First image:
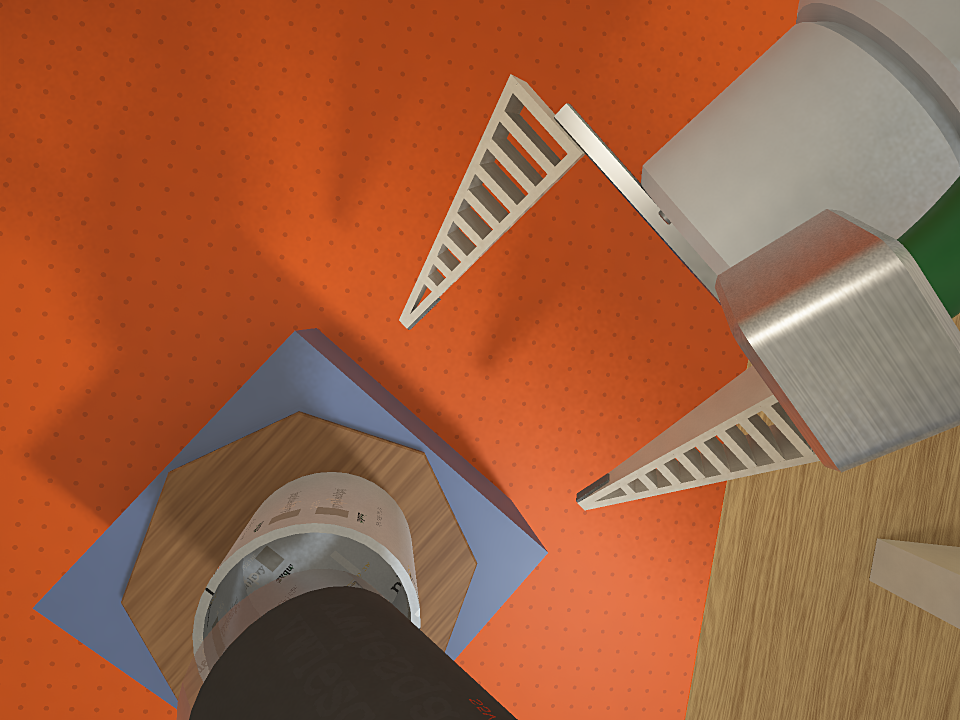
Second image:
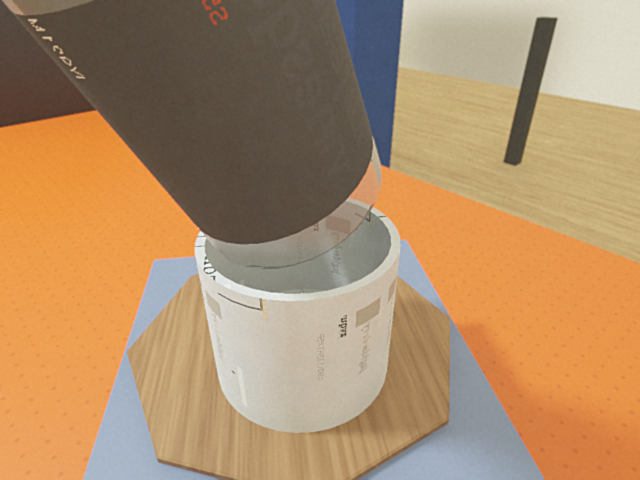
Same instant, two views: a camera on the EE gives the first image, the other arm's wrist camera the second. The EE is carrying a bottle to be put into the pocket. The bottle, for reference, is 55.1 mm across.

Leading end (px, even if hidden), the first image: [294, 671]
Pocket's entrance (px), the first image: [310, 630]
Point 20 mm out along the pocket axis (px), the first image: [299, 675]
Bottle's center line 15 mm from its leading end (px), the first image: [315, 705]
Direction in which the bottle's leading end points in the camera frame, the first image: [-0.59, -0.07, 0.80]
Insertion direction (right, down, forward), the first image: [-0.17, -0.06, 0.98]
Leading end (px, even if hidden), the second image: [292, 194]
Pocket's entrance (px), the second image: [298, 235]
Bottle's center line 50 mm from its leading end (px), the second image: [210, 40]
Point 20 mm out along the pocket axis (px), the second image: [296, 174]
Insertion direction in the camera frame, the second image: [0.00, 0.85, 0.53]
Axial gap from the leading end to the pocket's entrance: 12 mm
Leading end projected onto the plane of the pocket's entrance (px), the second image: [293, 228]
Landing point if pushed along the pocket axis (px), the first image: [301, 646]
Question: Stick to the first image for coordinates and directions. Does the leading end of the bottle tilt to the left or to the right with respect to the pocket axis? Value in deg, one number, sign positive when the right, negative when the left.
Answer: -26
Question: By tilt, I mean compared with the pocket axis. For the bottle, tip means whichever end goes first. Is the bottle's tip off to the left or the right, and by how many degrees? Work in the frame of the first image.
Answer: The left, 26°
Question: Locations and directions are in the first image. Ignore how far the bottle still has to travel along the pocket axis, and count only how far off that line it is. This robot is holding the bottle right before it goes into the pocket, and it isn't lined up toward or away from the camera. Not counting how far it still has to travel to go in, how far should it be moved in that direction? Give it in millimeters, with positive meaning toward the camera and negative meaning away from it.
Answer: +5 mm
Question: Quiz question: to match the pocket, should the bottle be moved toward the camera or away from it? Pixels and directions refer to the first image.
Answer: Toward it
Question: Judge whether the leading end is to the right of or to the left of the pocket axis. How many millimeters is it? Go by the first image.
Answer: Left, 1 mm
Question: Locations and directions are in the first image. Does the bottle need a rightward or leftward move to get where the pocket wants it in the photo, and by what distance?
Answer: Rightward, 1 mm
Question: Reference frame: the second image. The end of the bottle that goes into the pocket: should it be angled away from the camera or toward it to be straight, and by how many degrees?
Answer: Toward the camera, 19°
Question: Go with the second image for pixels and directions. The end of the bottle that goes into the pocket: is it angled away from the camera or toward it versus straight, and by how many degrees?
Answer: Away from the camera, 19°
